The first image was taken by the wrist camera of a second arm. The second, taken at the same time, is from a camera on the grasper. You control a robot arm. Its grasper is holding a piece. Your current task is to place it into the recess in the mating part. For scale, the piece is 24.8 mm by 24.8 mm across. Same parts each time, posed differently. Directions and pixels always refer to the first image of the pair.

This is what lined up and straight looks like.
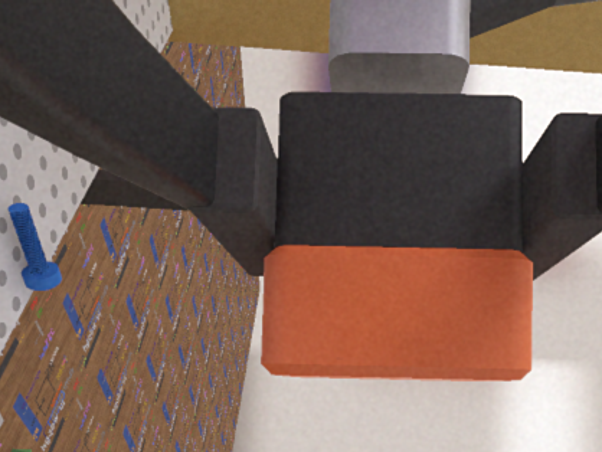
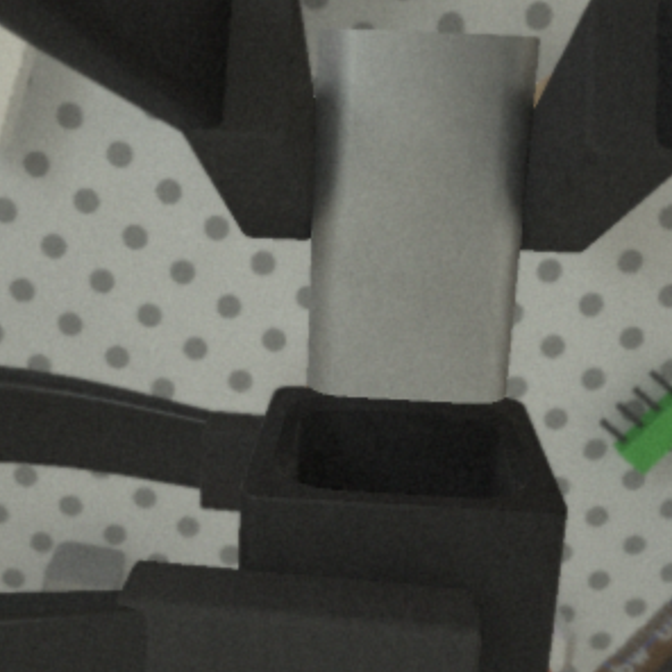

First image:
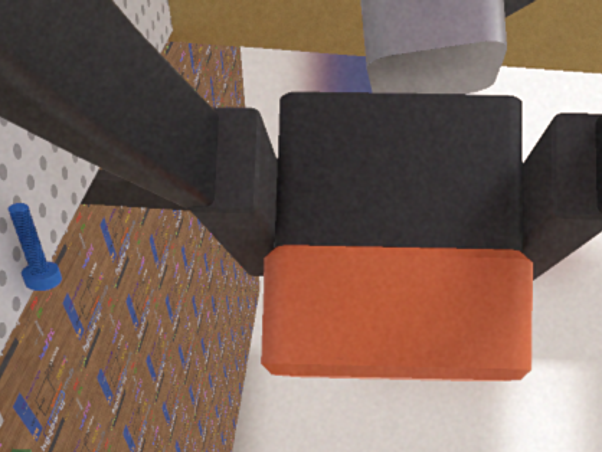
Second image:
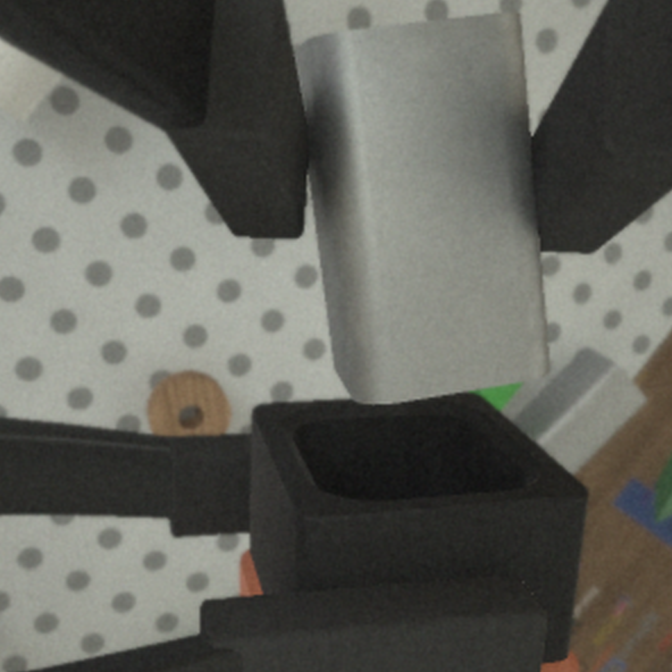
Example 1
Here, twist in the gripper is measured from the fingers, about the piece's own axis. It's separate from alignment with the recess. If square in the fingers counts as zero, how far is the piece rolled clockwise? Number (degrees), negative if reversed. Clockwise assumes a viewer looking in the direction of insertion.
-11
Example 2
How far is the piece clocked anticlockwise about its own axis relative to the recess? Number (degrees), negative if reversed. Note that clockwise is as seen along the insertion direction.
-6
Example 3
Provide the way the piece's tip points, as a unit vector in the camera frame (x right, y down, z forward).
[0.10, 0.99, 0.08]
